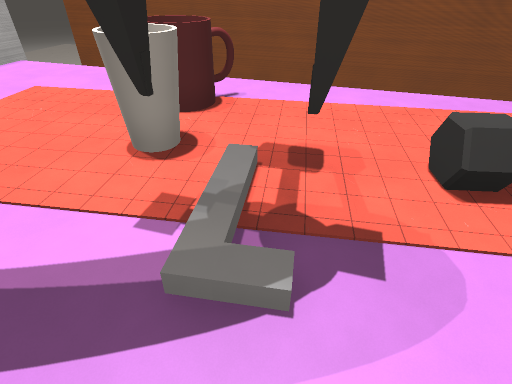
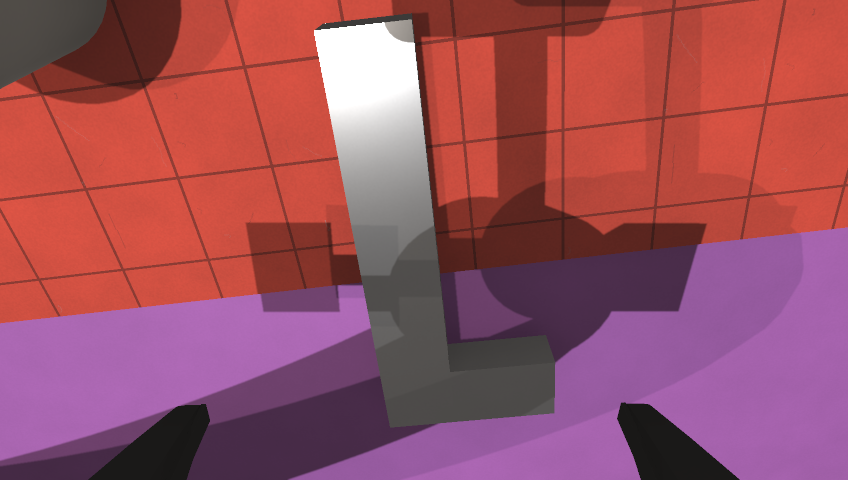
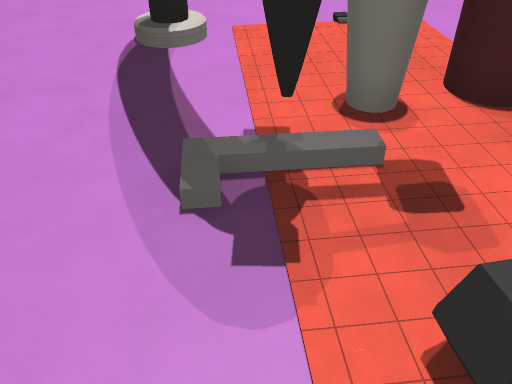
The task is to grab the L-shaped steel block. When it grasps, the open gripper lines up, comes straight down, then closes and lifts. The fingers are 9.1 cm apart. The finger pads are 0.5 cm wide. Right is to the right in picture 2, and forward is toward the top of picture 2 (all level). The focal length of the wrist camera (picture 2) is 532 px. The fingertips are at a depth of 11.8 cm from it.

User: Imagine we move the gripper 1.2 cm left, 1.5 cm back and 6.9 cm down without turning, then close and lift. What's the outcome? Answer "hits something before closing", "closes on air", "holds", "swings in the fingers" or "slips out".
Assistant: holds
